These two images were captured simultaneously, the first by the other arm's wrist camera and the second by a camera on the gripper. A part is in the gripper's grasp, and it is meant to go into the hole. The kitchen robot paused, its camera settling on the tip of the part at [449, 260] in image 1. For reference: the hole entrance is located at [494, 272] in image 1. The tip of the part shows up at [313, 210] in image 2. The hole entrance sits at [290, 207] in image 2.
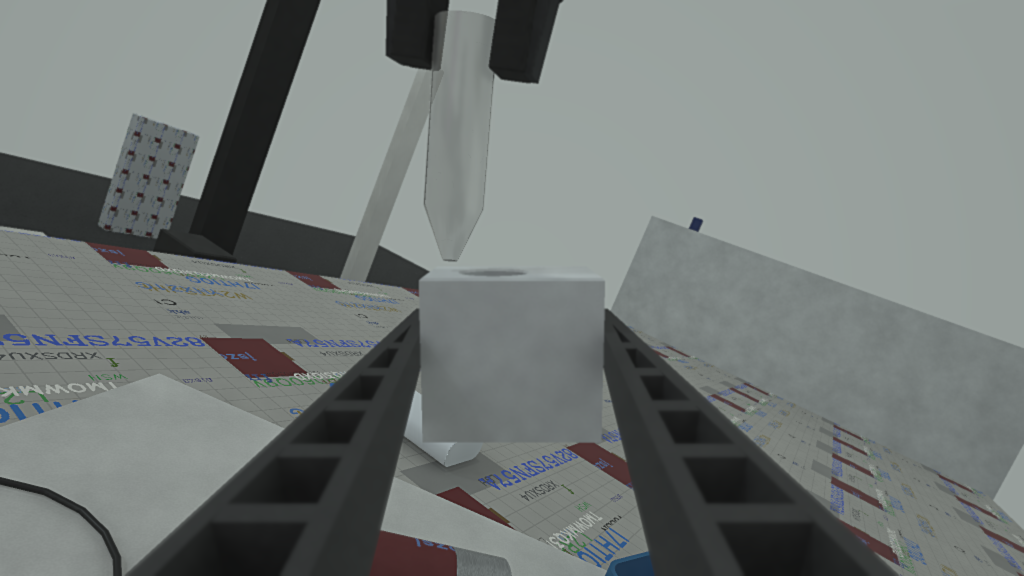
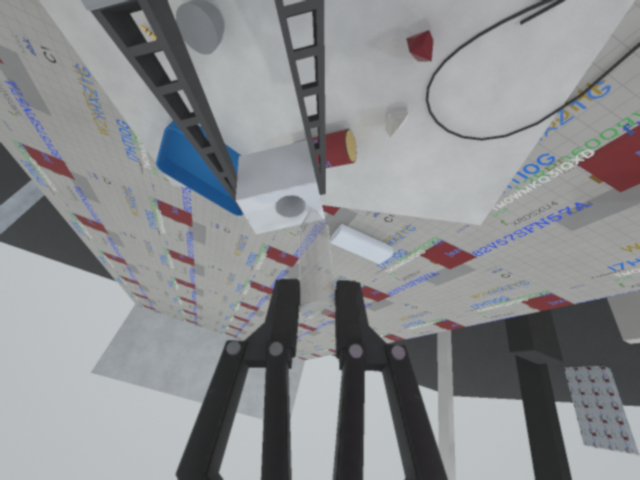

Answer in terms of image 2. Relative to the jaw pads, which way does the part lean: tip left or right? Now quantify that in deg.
left, 4.3°
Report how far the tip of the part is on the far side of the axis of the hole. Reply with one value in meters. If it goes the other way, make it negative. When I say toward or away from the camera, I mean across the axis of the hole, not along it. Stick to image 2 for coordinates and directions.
0.0024
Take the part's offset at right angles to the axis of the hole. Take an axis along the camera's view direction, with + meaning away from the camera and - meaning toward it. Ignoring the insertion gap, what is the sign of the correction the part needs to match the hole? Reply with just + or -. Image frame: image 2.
-
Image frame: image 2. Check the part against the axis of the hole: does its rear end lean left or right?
left
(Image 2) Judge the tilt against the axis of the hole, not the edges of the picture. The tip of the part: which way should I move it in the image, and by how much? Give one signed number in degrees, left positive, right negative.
5.3°
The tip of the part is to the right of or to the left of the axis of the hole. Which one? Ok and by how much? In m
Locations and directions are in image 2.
right, 0.0120 m
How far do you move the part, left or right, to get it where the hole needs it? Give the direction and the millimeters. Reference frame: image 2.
12.0 mm left
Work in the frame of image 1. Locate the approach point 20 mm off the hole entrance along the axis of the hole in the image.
[493, 192]
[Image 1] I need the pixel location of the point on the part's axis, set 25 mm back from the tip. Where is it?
[456, 162]
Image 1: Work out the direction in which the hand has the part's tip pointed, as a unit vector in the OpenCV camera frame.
[-0.09, 0.98, 0.17]
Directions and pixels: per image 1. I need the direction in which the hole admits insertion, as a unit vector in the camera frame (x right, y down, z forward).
[0.00, 0.99, 0.13]
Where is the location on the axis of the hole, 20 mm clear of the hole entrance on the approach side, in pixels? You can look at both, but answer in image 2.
[293, 235]
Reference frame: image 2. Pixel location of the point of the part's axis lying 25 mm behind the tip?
[314, 246]
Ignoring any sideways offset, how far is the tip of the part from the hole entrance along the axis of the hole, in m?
0.0027 m
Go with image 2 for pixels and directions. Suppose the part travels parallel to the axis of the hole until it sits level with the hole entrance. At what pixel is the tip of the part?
[312, 207]
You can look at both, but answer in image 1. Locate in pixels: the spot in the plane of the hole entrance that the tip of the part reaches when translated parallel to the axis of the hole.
[450, 270]
